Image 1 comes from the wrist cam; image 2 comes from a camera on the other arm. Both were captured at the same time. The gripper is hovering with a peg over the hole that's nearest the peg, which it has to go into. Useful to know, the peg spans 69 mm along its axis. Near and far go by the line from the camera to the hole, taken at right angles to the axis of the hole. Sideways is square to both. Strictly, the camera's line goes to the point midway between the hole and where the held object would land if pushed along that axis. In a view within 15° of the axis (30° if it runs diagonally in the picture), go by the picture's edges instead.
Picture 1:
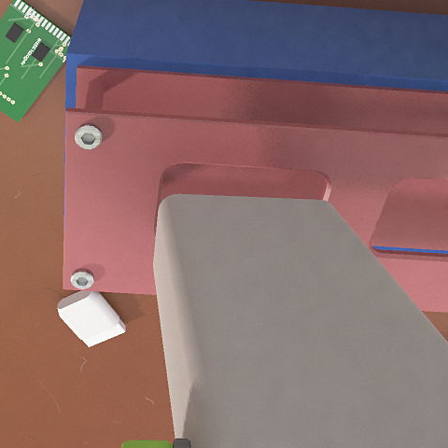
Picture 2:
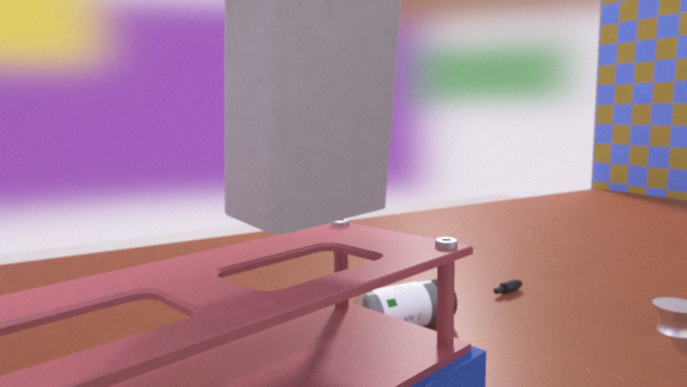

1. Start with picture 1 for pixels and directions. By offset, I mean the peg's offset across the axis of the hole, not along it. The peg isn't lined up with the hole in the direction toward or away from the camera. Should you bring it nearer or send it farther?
Farther
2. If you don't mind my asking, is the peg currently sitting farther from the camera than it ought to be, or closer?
closer
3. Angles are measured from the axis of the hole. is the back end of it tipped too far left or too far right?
right
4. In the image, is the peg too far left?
Yes
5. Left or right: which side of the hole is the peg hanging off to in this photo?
left
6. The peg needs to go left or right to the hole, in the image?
Right
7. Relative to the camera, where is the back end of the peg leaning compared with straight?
Toward the camera
